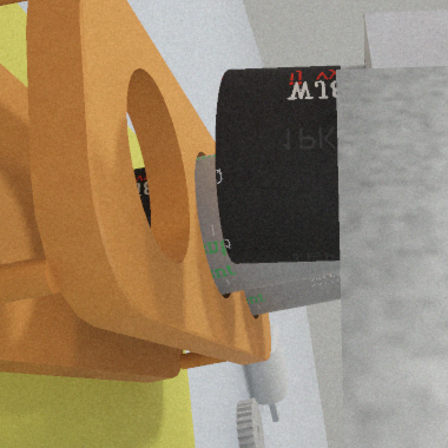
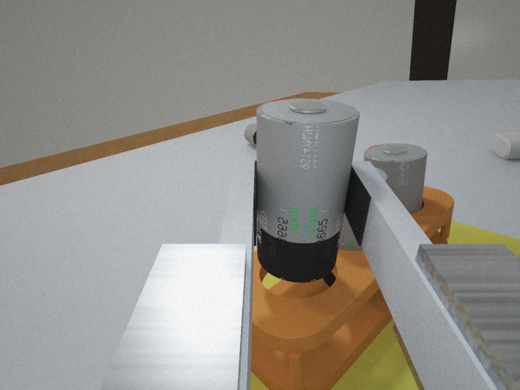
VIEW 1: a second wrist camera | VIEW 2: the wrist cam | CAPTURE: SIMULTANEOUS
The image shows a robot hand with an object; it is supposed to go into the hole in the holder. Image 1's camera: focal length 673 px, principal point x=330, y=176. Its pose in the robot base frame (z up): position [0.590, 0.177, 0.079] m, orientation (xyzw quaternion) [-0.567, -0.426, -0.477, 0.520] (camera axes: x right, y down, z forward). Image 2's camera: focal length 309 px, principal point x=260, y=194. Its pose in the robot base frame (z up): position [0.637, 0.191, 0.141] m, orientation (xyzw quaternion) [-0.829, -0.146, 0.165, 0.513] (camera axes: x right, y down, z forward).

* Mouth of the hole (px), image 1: x=162, y=166
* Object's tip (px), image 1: x=232, y=166
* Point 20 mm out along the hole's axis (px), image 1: x=271, y=145
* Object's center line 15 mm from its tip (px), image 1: x=319, y=163
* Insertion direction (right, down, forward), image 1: [-0.98, 0.18, 0.01]
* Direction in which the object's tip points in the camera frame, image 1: [-1.00, 0.03, 0.02]
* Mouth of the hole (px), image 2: x=297, y=270
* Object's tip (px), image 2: x=296, y=254
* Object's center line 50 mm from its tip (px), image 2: x=304, y=141
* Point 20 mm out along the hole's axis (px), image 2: x=294, y=233
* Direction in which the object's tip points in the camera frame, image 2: [0.00, 0.87, 0.50]
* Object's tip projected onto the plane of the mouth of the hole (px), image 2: x=298, y=278
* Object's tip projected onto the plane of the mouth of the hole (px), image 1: x=157, y=180
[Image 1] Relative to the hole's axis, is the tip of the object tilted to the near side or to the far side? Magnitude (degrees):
Far side, 1 degree
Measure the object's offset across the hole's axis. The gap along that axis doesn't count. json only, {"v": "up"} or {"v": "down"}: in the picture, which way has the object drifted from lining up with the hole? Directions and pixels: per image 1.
{"v": "down"}
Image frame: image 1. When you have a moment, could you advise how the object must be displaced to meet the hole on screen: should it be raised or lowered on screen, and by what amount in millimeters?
Raised, 2 mm
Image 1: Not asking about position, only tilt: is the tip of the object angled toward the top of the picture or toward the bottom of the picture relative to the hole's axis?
Up
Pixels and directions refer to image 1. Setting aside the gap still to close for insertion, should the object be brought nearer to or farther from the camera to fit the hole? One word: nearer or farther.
farther
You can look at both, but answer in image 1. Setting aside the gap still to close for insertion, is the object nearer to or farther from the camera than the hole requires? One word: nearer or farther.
nearer
